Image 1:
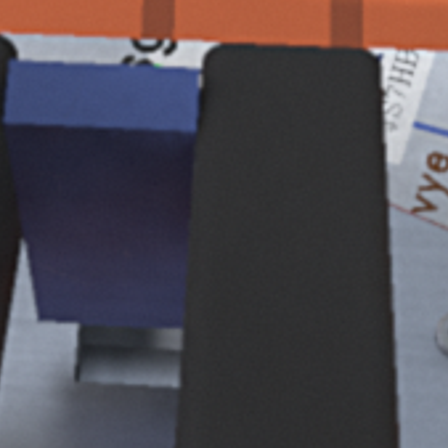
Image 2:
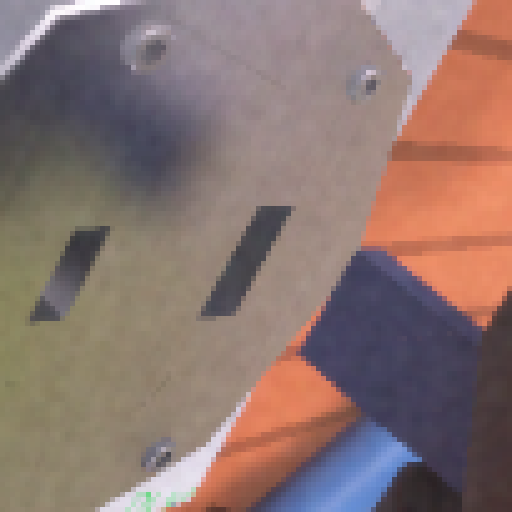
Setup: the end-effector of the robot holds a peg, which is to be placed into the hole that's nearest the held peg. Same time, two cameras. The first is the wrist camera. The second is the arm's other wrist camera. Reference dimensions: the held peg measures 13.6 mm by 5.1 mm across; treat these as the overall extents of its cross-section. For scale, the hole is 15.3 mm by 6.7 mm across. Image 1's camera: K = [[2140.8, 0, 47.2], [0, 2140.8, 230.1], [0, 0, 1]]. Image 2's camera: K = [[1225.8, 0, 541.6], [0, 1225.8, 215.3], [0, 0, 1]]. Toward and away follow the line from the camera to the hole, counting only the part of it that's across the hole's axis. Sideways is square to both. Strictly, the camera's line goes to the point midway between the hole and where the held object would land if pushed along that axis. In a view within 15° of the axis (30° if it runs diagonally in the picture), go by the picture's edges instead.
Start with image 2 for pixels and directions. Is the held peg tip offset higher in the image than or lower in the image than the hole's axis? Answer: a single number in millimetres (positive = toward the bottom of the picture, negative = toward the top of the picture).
-3.3
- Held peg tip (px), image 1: (116, 299)
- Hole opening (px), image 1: (157, 351)
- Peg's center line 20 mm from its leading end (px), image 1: (110, 207)
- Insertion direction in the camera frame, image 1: [0.06, 0.39, 0.92]
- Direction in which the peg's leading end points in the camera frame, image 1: [0.06, 0.39, 0.92]
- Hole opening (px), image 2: (246, 262)
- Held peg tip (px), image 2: (339, 300)
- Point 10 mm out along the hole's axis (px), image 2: (308, 314)
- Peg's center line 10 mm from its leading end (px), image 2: (406, 355)
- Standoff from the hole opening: 12.3 mm
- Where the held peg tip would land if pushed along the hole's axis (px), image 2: (261, 236)
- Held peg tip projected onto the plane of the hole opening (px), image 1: (120, 347)
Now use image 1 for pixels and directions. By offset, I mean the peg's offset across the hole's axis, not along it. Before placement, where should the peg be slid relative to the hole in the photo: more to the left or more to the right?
It should be slid more to the right.
